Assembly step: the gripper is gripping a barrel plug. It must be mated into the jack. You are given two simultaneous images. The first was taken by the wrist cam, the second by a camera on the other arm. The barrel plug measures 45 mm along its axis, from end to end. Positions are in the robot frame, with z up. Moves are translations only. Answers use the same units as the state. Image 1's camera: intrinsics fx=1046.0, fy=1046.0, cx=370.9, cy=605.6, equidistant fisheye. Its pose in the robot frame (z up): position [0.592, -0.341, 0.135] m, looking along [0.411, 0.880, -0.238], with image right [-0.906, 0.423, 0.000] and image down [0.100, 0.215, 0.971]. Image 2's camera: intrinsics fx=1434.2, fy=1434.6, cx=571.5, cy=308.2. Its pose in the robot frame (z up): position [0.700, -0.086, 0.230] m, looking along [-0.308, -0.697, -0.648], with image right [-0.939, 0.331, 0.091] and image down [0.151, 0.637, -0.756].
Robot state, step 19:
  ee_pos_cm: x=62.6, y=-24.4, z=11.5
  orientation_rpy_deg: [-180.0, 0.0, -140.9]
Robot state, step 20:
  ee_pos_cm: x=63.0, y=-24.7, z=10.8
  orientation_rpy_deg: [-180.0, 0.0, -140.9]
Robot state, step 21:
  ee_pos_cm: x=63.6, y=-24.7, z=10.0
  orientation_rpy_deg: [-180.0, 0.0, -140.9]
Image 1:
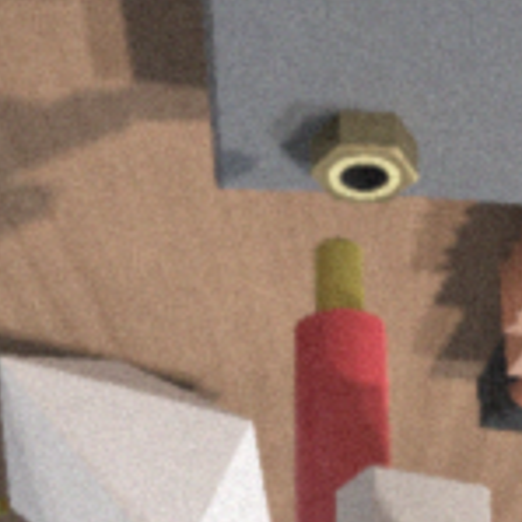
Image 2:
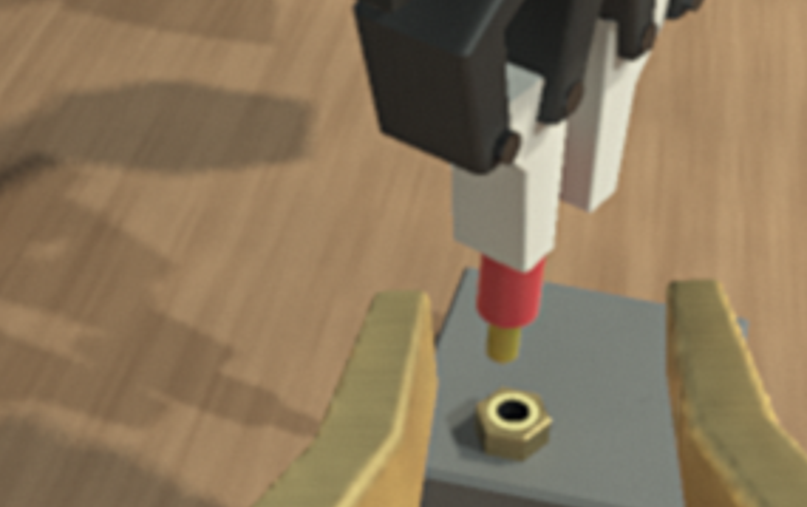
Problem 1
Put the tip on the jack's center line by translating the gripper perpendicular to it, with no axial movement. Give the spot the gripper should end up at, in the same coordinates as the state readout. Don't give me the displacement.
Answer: x=63.4, y=-24.4, z=10.0
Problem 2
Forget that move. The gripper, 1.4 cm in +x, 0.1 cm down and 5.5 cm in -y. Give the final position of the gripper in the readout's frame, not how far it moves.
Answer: x=65.0, y=-30.2, z=9.9
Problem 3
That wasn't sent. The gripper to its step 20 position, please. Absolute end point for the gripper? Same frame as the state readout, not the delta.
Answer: x=63.0, y=-24.7, z=10.8
